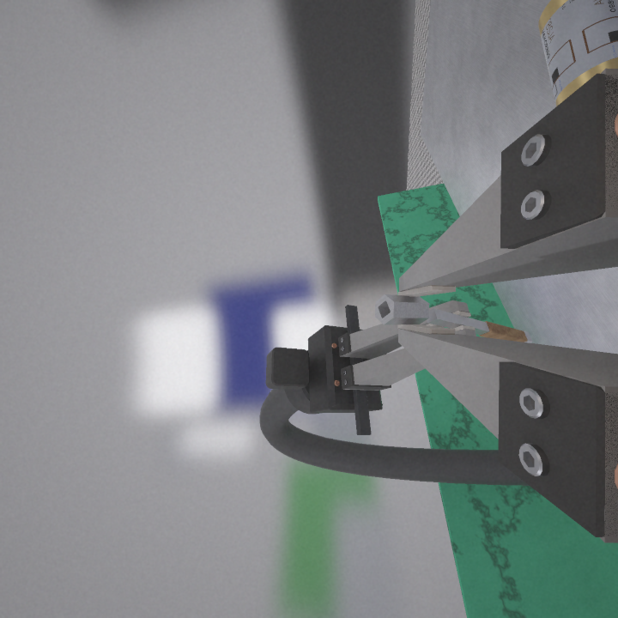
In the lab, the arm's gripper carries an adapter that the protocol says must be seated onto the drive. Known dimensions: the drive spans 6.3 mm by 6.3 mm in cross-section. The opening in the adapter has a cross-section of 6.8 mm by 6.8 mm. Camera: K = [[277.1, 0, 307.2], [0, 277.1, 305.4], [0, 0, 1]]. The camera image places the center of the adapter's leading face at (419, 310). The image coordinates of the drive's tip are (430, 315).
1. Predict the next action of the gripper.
Tilt the adapter's rear end 9 degrees toward the top of the picture, pivoting on its leading end. Twist it 3 degrees clockwise, as seen from its rear end. Move the adapter 1.2 mm toward the bottom of the picture and 1.0 mm toward the viewer. Then slide it straight on.
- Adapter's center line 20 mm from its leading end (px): (390, 309)
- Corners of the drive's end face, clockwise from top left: (424, 313), (433, 308), (437, 318), (427, 323)
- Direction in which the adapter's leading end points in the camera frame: [0.89, 0.03, 0.45]
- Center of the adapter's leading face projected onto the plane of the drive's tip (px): (429, 313)
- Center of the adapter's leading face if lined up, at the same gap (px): (420, 313)
